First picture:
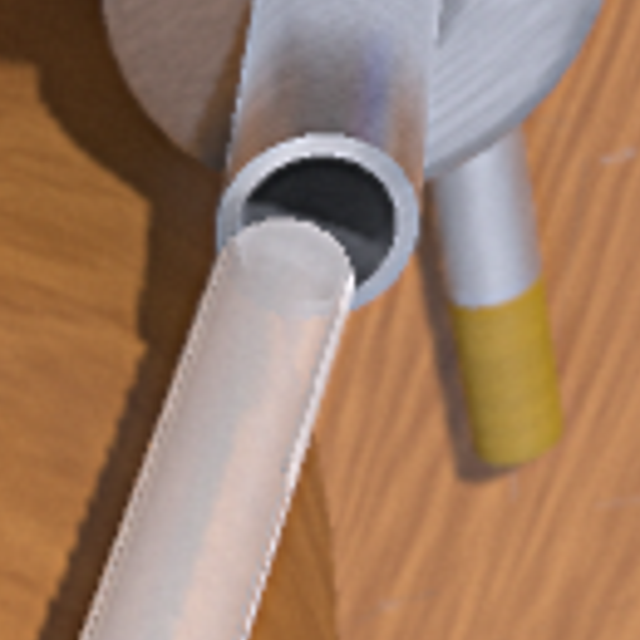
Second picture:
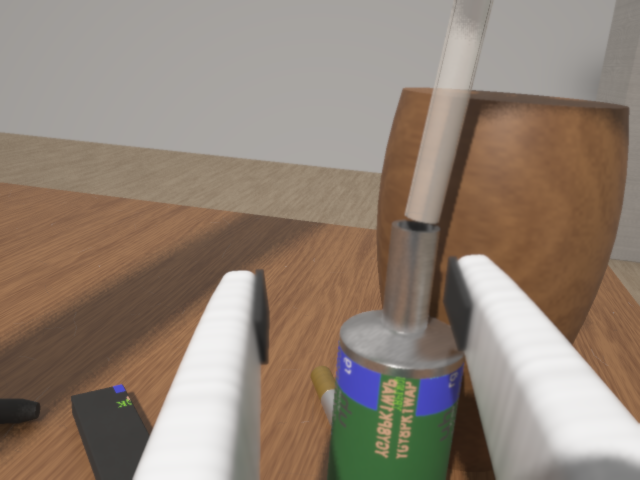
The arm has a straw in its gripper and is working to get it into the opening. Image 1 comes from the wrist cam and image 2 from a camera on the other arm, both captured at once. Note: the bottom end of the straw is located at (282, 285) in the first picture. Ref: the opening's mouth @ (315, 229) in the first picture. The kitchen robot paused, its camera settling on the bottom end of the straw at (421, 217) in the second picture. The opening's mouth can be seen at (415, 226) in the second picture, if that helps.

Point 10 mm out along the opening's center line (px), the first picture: (304, 314)
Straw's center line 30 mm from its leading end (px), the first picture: (193, 548)
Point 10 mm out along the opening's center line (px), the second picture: (419, 192)
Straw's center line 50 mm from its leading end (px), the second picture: (463, 41)
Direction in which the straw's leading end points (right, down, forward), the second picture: [-0.17, 0.94, 0.31]
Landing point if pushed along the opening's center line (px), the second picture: (421, 223)
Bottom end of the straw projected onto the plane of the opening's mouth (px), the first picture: (284, 270)

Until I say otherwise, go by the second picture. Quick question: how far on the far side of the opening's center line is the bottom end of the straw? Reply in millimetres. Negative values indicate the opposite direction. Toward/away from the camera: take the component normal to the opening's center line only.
+3.4

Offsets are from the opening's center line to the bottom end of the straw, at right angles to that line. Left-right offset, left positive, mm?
-1.4 mm

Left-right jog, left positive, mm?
1.4 mm

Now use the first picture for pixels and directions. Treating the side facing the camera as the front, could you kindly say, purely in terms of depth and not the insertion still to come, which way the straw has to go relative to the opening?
Toward the front

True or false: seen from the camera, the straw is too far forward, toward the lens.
False
